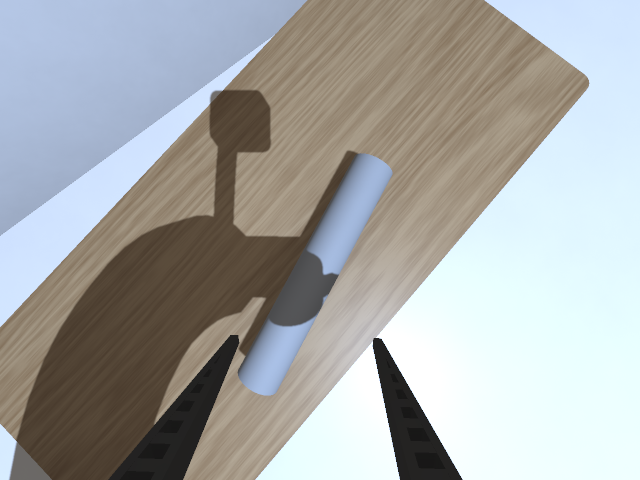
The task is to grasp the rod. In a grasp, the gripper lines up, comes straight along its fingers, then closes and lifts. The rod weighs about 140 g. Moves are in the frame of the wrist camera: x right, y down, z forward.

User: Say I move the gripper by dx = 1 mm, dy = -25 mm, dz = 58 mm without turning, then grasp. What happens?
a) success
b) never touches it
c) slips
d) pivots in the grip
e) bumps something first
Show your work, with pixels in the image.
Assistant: Open fingertips: (265, 274) and (357, 275)
Their height above the table: 23 mm
Way in: clear.
The fingers overlap it by 12 mm from their tips.
They meet a corner or a slope.
That's too steep for friction to hold.
Answer: c
